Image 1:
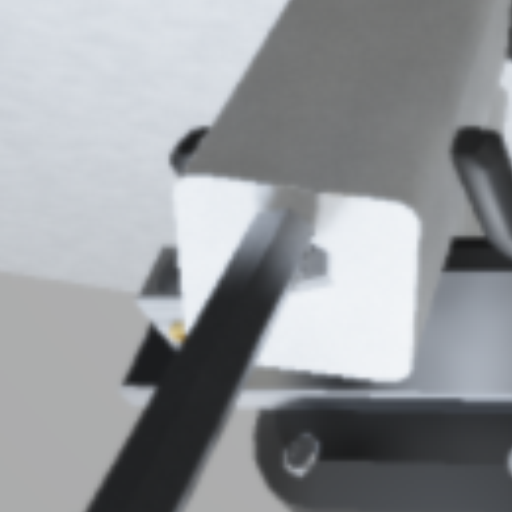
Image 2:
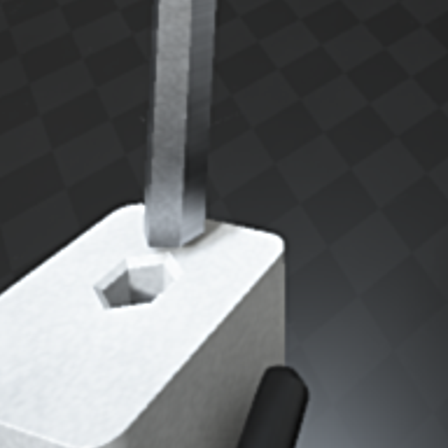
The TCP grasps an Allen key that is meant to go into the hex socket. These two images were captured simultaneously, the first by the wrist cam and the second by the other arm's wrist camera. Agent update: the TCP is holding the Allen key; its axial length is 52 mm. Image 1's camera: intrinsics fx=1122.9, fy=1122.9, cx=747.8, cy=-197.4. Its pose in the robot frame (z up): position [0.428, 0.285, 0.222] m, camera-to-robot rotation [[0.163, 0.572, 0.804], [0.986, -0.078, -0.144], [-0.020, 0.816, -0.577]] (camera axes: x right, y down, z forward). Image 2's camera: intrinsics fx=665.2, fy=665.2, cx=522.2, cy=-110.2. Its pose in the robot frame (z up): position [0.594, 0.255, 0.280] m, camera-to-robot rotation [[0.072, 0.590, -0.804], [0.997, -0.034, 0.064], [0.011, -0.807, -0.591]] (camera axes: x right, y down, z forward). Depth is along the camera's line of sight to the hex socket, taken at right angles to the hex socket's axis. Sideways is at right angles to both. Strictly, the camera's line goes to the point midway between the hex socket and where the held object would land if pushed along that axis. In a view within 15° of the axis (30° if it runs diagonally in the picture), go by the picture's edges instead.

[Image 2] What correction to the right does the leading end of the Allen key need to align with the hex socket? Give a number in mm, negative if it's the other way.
-4.1
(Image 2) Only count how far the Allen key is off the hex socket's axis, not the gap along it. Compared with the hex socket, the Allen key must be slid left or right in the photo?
Left
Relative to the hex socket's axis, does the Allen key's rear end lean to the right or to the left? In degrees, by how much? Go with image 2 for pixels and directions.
Right, 4.1°
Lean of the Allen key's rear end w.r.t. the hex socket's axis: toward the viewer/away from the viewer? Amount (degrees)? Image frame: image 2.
Away, 4.4°
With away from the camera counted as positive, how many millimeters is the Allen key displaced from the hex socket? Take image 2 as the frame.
5.3 mm
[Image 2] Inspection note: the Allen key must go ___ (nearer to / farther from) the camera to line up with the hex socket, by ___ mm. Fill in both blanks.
Nearer to, 5.3 mm
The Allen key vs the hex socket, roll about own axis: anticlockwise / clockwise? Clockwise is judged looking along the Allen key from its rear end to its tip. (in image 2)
Clockwise
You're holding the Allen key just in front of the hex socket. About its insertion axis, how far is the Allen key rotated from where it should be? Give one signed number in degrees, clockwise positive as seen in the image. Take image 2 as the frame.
+8.5°
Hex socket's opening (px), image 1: [295, 264]
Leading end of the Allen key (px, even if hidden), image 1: [284, 230]
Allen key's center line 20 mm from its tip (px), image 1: [203, 384]
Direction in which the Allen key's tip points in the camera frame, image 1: [0.00, -0.37, 0.93]
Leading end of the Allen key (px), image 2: [173, 235]
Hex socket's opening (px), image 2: [138, 279]
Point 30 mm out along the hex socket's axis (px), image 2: [128, 50]
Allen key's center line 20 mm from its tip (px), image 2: [180, 88]
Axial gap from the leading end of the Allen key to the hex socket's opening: 1.1 mm
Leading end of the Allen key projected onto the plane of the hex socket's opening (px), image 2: [174, 242]
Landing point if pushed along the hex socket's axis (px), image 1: [288, 222]
